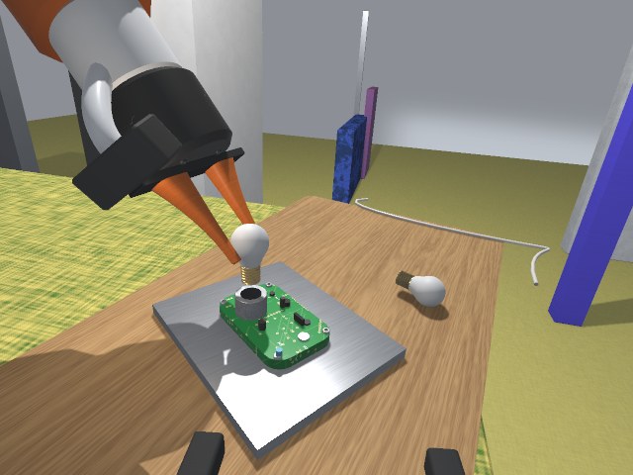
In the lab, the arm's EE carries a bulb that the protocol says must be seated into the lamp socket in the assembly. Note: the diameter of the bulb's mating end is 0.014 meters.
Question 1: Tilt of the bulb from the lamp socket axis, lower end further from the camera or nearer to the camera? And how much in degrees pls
0.3° nearer
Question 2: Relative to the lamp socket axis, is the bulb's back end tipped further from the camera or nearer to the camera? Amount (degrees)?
0.3° further
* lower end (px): (251, 280)
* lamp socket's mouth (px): (251, 293)
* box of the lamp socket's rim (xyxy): [240, 287, 261, 299]
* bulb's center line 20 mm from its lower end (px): (250, 255)
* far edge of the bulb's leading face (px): (250, 275)
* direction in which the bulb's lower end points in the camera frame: [-0.05, 0.91, 0.40]
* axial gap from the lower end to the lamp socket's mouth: 11 mm
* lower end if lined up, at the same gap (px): (250, 280)
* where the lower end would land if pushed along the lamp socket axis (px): (251, 293)
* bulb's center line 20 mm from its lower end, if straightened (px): (250, 255)
